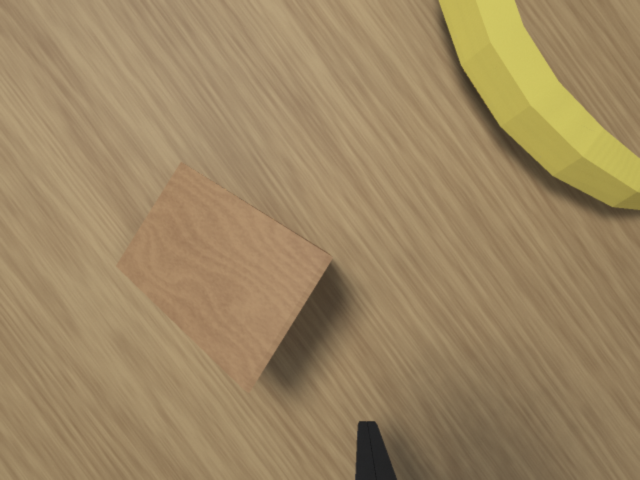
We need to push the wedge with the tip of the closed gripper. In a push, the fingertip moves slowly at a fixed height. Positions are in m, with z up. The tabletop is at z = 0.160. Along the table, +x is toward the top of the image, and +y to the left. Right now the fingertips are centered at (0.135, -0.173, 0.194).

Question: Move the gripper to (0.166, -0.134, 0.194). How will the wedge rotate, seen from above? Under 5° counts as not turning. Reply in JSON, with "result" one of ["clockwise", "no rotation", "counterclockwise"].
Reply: {"result": "clockwise"}

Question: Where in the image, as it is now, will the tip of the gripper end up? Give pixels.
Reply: (248, 332)

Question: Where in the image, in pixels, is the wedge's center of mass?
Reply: (238, 275)

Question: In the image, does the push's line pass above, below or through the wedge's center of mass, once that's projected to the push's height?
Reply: Below it
